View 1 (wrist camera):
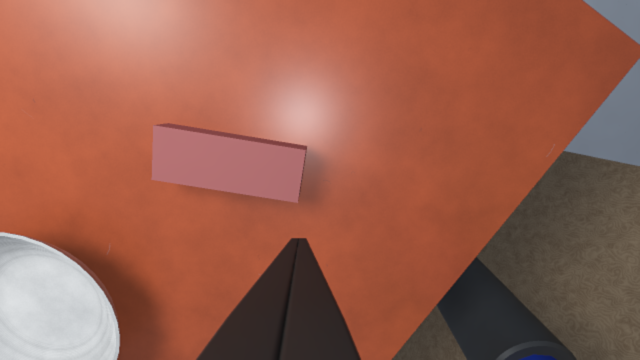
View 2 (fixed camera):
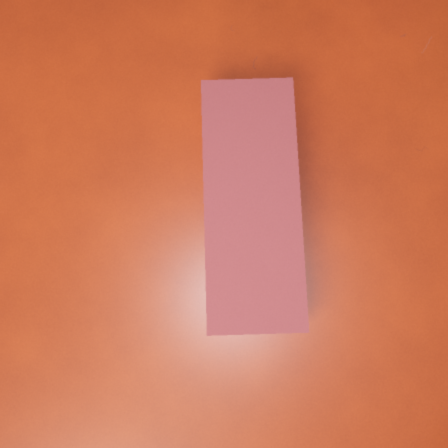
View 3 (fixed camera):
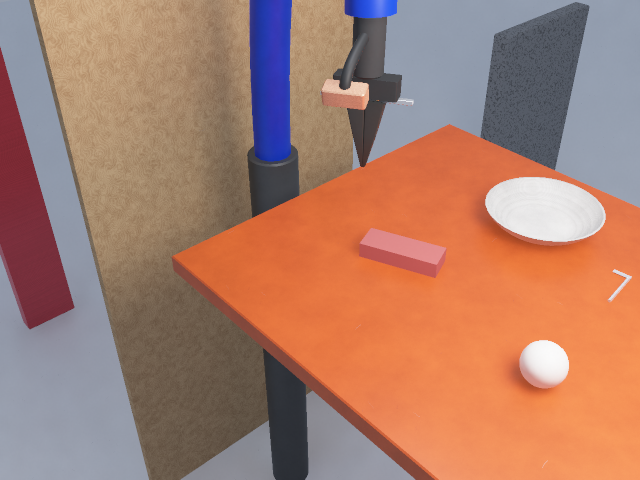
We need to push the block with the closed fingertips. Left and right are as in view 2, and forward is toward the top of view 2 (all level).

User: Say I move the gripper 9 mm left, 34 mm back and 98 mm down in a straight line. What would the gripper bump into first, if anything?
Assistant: Nothing
